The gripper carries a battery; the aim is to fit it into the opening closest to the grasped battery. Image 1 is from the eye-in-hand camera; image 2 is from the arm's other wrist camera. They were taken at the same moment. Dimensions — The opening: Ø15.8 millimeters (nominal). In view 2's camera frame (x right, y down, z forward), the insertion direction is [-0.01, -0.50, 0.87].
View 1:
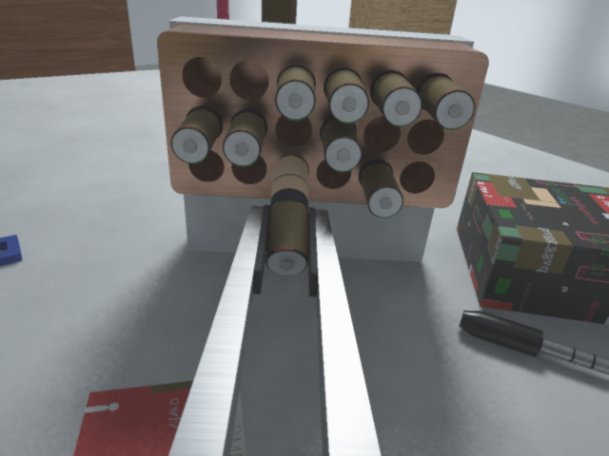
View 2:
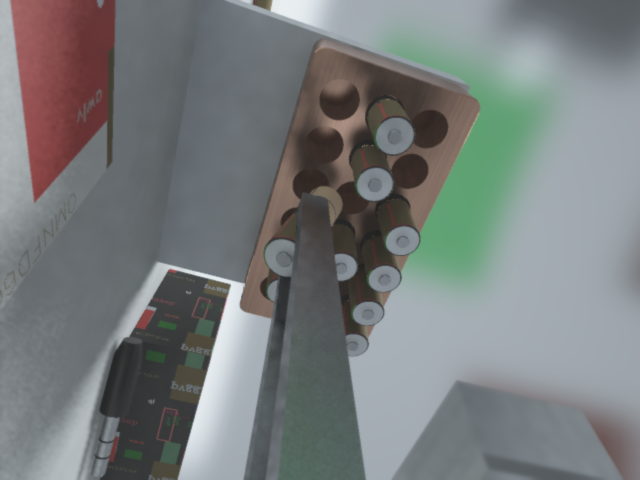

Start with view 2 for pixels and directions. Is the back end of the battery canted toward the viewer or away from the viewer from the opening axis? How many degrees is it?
4.7° toward

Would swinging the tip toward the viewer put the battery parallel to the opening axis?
yes

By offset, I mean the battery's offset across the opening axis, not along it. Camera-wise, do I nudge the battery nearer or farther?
nearer
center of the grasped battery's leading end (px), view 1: (290, 169)
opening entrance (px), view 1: (291, 170)
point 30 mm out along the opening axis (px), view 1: (290, 200)
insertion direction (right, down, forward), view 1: [-0.01, -0.50, 0.87]
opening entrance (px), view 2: (310, 185)
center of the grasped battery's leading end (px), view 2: (325, 202)
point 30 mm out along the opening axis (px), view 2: (309, 218)
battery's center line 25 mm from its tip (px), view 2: (307, 226)
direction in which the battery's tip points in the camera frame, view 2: [0.26, -0.41, 0.87]
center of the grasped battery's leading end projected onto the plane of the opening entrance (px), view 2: (324, 189)
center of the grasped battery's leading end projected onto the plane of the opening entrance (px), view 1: (291, 157)
